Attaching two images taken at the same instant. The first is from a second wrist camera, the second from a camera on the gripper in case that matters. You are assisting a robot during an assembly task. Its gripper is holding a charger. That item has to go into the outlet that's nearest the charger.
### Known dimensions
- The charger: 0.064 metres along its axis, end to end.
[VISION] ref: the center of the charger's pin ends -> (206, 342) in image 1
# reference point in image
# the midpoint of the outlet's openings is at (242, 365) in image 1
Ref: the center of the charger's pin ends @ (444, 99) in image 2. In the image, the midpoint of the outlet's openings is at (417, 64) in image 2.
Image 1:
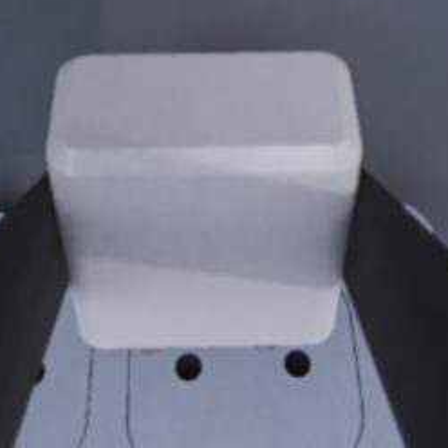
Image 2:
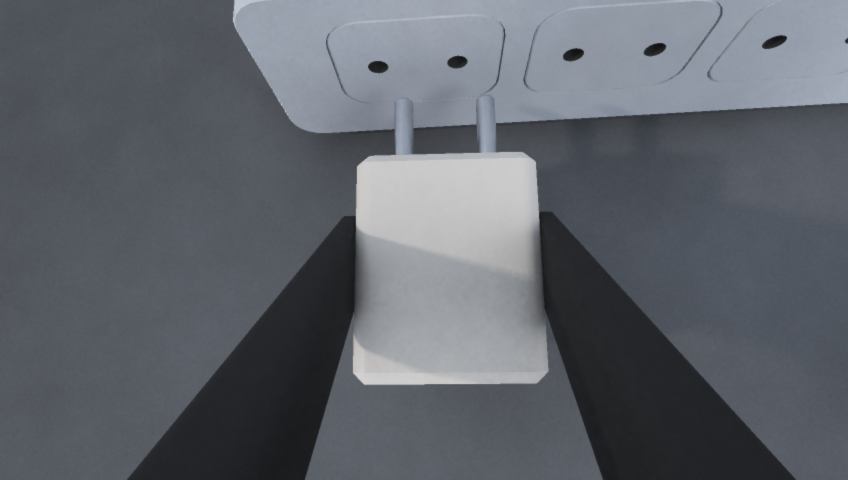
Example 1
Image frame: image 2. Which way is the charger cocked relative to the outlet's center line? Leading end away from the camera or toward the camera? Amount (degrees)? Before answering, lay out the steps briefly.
Leading end at (444, 99)
50 mm back along its center line: (448, 315)
If it were straight, that would be at (456, 313)
The difference has a component of 2.2 px away from the camera
At about 0.66 px/mm, that's 2.2 / 0.66 = 3.3 mm
Its back end leans asin(3.3 / 50) = 4° that way, so its leading end points toward the camera
Answer: toward, 4°
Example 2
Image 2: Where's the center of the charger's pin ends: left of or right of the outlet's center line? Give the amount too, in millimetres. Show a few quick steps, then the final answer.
Leading end at (444, 99), outlet at (417, 64)
Gap along the axis ≈ 9.9 mm
Pushed straight in, it lands at (442, 63)
Its miss has a component of 24.8 px right
Scale that way ≈ 4.18 px/mm
Offset = 24.8 / 4.18 = 5.9 mm
Answer: right, 5.9 mm
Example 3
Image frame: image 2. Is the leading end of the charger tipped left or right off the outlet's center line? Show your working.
Leading end at (444, 99)
50 mm back along its center line: (448, 315)
If it were straight, that would be at (456, 313)
The difference has a component of 7.2 px left
At about 4.79 px/mm, that's 7.2 / 4.79 = 1.5 mm
Its back end leans asin(1.5 / 50) = 2° that way, so its leading end points right
Answer: right
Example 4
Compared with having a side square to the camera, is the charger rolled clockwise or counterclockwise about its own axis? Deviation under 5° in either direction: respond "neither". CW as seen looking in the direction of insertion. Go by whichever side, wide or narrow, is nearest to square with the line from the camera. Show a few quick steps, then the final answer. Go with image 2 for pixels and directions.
Across its leading end, its midline runs from (395, 101) to (494, 98)
Square to the camera, that would run from (395, 101) to (494, 98)
So it's rolled about 0°
Answer: neither
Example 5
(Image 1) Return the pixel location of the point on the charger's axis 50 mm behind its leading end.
(204, 163)
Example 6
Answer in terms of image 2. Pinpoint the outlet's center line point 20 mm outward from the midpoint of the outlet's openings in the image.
(420, 140)
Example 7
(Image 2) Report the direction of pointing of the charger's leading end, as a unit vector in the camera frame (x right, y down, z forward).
[-0.01, -0.98, 0.22]
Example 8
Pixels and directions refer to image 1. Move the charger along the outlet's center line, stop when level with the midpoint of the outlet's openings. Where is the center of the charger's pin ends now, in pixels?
(209, 366)
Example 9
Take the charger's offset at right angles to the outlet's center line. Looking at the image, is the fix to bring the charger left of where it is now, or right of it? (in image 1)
The fix is to bring it right.
